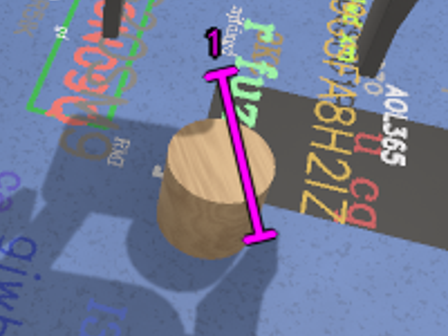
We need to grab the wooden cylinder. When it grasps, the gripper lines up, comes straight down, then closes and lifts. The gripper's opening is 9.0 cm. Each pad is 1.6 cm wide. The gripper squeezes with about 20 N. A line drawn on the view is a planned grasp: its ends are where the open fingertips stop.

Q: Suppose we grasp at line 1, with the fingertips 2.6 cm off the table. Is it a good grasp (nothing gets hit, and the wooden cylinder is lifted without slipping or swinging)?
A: Yes
